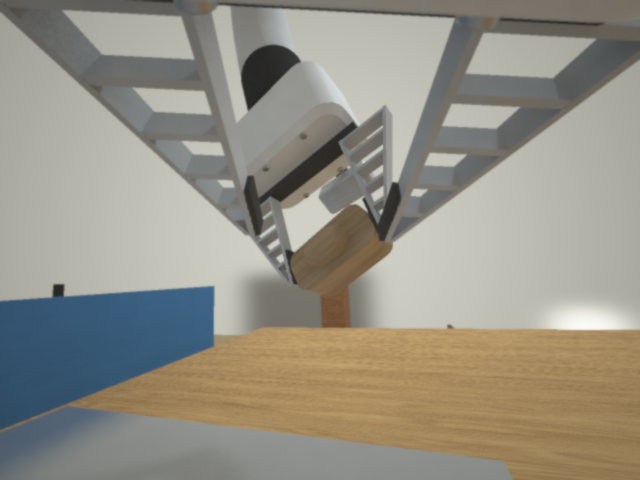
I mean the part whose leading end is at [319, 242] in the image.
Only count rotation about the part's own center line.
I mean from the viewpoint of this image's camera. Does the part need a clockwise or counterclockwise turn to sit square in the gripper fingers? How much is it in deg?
clockwise, 9°
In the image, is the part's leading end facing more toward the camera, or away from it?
toward
